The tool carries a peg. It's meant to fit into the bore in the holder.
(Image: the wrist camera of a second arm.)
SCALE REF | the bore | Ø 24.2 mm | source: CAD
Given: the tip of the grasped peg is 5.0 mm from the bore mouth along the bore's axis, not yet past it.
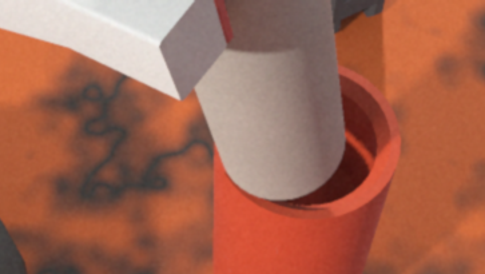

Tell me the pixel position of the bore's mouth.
[307, 136]
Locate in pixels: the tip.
[281, 141]
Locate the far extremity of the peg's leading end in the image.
[288, 84]
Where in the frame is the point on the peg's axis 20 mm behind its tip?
[267, 81]
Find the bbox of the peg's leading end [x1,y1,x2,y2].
[220, 84, 345, 200]
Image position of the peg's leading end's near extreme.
[275, 199]
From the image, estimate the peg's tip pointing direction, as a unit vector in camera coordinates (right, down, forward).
[0.17, 0.27, 0.95]
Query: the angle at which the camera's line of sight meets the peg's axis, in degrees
26
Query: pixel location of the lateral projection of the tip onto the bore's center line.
[310, 120]
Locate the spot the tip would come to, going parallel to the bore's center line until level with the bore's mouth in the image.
[280, 157]
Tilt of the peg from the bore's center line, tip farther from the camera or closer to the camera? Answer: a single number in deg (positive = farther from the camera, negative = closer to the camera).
8
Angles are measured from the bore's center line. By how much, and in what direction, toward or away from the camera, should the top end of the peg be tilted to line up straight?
8° away from the camera
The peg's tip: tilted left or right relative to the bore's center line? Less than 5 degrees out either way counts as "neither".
right
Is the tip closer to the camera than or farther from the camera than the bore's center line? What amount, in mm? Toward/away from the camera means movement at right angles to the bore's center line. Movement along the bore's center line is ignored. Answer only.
4.7 mm closer
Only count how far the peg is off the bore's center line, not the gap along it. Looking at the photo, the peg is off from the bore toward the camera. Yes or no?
Yes
